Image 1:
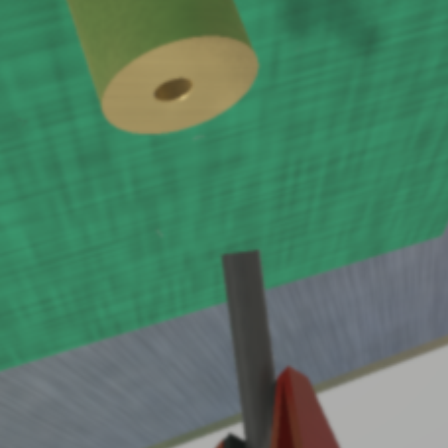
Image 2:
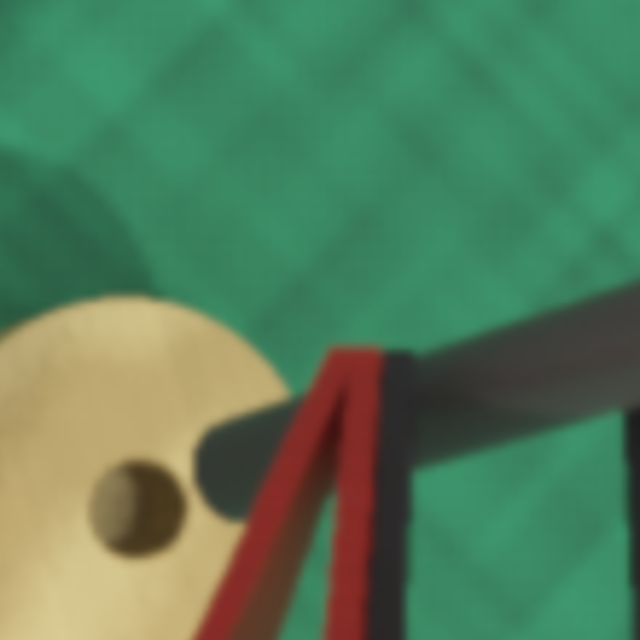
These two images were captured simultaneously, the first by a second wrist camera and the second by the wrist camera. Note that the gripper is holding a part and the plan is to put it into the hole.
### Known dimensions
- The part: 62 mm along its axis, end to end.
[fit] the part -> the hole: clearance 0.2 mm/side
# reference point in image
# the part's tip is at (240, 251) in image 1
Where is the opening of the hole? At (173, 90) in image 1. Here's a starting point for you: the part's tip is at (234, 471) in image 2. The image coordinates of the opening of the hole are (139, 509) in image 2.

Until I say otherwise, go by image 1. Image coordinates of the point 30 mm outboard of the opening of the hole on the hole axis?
(224, 231)
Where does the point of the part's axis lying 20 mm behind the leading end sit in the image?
(254, 365)
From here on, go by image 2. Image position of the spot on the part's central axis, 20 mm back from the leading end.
(421, 411)
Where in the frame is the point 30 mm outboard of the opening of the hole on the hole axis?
(220, 511)
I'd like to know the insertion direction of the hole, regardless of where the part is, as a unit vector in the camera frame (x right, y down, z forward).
[-0.30, 0.19, 0.94]
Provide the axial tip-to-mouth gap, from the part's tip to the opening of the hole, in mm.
33.7
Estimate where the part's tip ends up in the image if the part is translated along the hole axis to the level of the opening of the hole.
(141, 473)
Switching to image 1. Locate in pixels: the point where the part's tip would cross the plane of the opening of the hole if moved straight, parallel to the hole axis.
(183, 94)
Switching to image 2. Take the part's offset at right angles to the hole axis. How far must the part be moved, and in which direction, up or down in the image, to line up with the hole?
2.6 mm down
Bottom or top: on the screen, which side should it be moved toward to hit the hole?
bottom
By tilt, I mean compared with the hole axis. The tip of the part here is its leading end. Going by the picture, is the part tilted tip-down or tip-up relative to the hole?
tip-down
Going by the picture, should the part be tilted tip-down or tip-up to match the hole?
tip-up
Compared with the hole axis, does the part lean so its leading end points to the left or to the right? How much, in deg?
23° left
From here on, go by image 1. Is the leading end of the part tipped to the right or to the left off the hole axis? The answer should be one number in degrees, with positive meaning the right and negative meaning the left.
+12
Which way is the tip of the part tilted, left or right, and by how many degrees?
Right, 12 degrees
